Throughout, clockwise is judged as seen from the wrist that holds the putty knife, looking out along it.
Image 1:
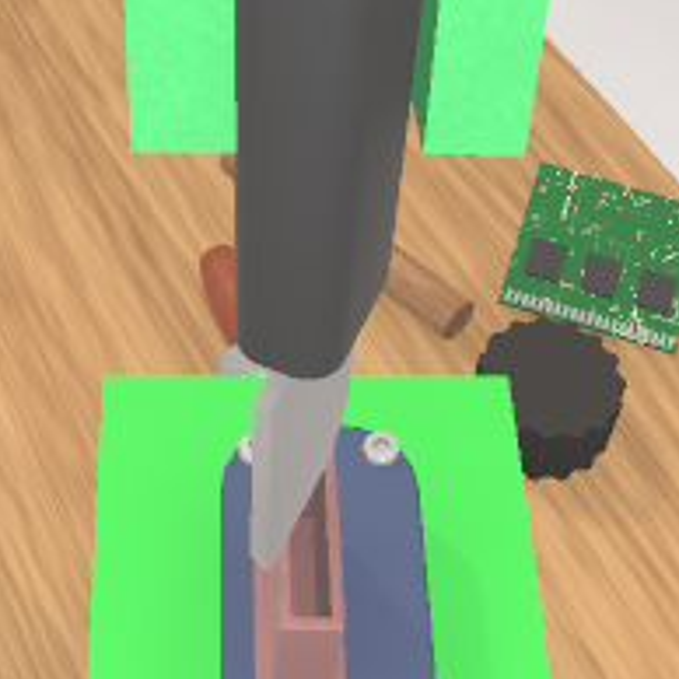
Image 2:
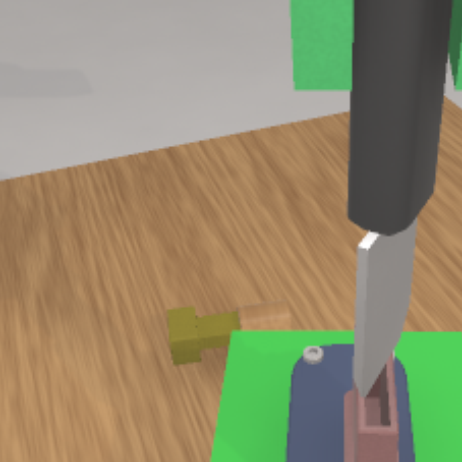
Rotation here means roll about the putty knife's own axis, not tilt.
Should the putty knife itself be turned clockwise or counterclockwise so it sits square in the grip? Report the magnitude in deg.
25.3 degrees counterclockwise
